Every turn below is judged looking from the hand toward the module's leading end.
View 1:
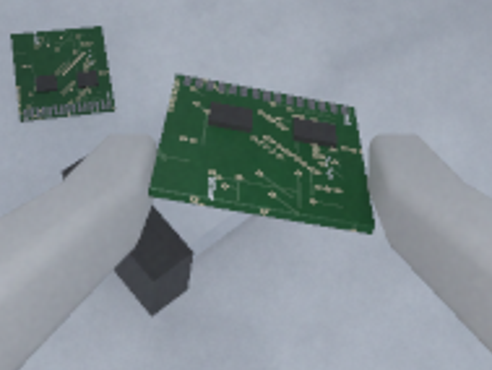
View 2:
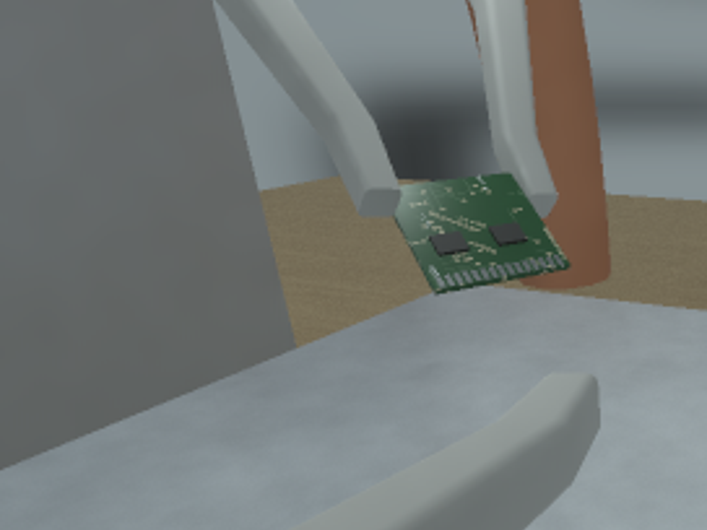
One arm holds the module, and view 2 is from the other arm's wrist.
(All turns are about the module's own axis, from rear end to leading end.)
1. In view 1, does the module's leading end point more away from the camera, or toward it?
away
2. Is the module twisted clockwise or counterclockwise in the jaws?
clockwise
